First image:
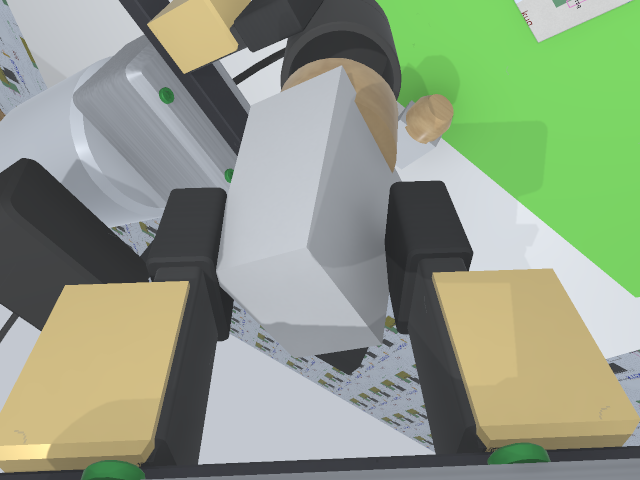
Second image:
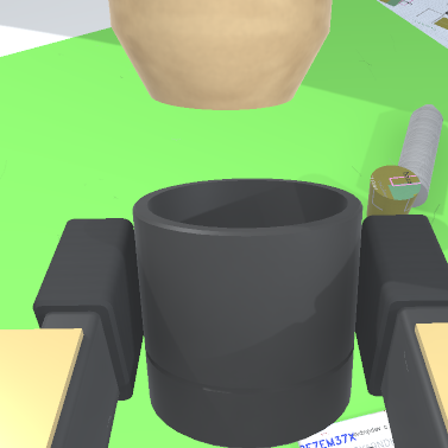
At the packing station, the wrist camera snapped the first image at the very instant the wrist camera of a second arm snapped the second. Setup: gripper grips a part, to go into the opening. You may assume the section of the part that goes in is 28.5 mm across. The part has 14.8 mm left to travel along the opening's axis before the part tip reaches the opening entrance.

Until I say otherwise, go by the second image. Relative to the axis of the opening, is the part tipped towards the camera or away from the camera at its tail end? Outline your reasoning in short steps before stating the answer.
If it were straight, the part would be seen about 87° from end-on
It's seen about 79° from end-on
Its tail end leans 87 - 79 = 8° towards the camera, so its tip points away from the camera
Answer: towards
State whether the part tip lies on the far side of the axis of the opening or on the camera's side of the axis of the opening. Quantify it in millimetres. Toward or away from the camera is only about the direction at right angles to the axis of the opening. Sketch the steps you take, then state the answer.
The second image: tip at (222, 93), opening at (247, 200)
The first image: tip at (340, 96), opening at (340, 85)
Let g be the gap along the axis, d the offset away from the second image's camera, and s the offset to the right in the second image
s ≈ -3.4 mm
In the second image it looks 14.8 mm out along the axis: 0.97 g + 0.23 d = 14.8
In the first image it looks 0.0 mm across the axis (right is positive): 0.89 d + 0.45 s = 0.0
Solving: g = 14.9 mm, d = 1.7 mm
Answer: far side, 1.7 mm
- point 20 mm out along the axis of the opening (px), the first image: (341, 120)
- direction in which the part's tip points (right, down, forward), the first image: [0.13, -0.73, 0.67]
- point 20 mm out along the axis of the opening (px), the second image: (245, 53)
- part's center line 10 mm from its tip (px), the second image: (221, 14)
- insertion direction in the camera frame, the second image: [0.01, 0.93, 0.37]
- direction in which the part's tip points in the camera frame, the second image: [-0.02, 0.87, 0.50]
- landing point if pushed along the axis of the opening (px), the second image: (225, 198)
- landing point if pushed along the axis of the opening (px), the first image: (340, 71)
